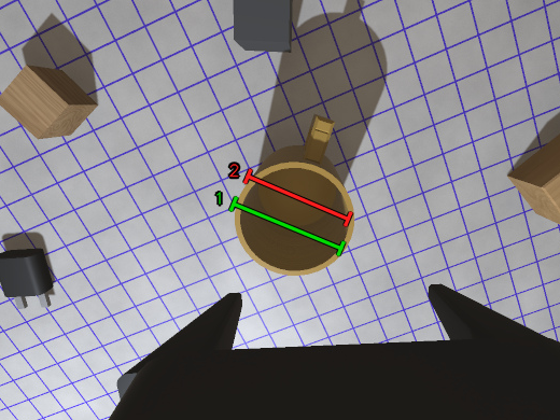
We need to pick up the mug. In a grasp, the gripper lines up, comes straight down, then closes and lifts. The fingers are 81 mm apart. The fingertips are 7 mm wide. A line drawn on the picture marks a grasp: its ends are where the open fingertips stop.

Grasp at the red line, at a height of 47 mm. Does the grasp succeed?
Yes.
